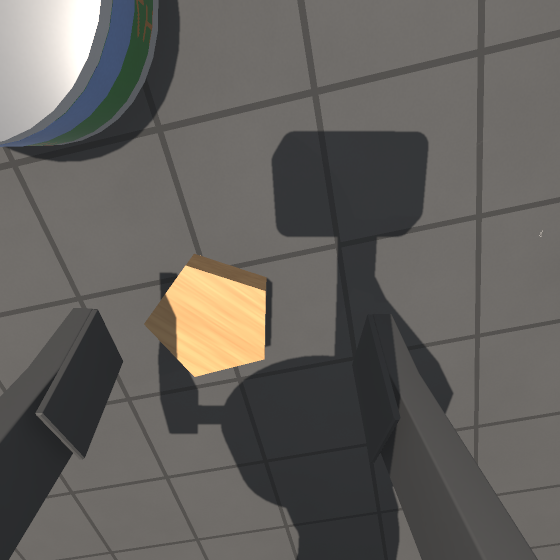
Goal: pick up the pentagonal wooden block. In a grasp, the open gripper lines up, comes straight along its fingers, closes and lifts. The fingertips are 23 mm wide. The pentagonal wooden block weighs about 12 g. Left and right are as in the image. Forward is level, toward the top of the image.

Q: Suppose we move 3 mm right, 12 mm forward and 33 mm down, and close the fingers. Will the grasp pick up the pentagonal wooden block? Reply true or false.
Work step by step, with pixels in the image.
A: Open fingertips: (154, 257) and (348, 261)
Their height above the table: 8 mm
Way in: clear.
The fingers overlap it by 10 mm from their tips.
They meet a corner or a slope.
That's too steep for friction to hold.
Answer: false

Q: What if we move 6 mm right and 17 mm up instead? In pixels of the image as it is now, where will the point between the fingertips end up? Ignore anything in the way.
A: (252, 378)

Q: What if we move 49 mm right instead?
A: (406, 337)

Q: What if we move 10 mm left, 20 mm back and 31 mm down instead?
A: (222, 341)

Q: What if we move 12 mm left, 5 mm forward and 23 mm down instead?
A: (207, 290)

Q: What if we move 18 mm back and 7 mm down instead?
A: (241, 373)

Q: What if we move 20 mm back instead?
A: (239, 394)
